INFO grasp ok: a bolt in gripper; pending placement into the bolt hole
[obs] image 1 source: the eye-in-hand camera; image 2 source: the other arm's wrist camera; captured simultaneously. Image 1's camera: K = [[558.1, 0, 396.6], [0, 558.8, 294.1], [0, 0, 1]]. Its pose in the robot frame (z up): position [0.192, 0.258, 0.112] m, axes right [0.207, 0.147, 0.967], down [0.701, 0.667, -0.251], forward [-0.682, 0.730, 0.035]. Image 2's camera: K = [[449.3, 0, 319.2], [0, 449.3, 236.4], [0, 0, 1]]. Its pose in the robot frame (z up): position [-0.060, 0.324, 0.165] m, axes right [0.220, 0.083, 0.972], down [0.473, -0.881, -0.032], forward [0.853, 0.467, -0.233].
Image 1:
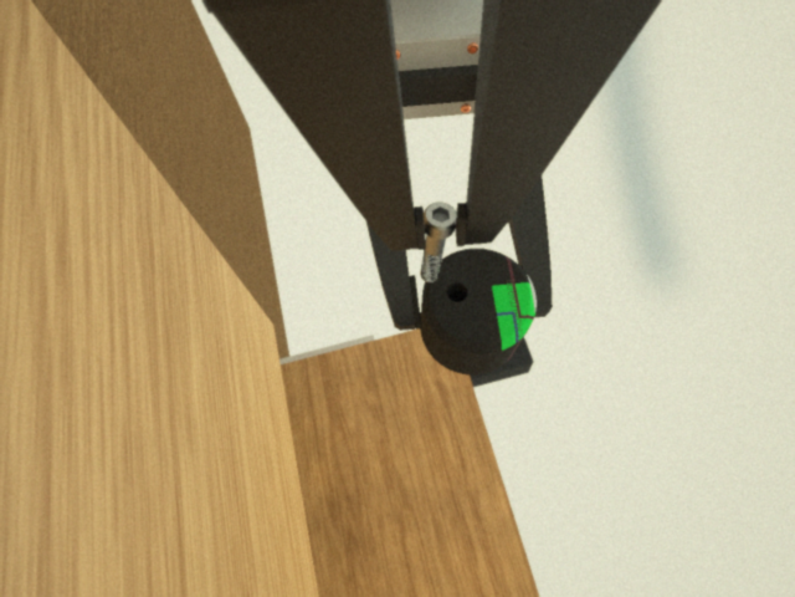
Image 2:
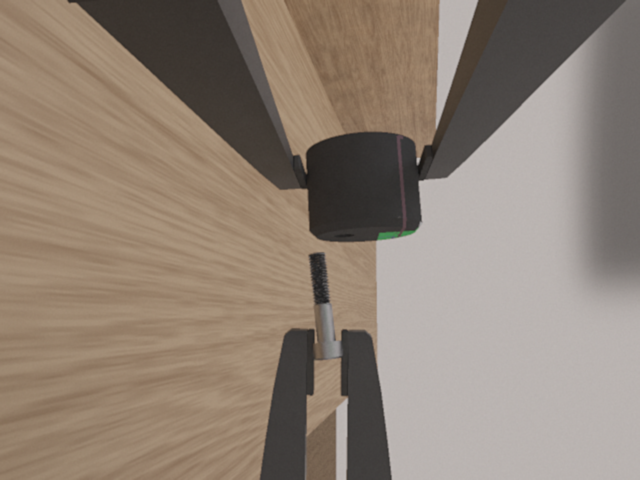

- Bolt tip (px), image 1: (428, 274)
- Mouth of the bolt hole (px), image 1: (457, 292)
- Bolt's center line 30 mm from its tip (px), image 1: (439, 221)
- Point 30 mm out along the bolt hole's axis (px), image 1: (466, 250)
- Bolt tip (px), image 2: (316, 253)
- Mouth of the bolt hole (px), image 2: (344, 235)
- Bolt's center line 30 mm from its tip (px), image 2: (327, 348)
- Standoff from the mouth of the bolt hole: 6 mm
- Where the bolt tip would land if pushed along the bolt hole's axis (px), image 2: (315, 235)
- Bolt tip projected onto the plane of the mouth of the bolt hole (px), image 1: (428, 282)

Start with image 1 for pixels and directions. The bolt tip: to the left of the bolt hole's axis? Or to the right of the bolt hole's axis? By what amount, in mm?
Left, 10 mm

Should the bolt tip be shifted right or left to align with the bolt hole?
Right

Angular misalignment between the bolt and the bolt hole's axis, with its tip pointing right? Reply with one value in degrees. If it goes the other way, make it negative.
-3

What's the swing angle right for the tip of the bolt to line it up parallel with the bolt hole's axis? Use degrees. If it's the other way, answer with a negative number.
3

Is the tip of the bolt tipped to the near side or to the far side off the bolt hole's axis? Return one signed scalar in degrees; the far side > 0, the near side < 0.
-5

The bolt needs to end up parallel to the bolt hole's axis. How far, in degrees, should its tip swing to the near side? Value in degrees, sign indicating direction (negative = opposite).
-5

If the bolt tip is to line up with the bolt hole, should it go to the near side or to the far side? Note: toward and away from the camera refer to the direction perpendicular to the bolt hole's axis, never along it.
Near side

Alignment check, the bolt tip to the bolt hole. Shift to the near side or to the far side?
Near side
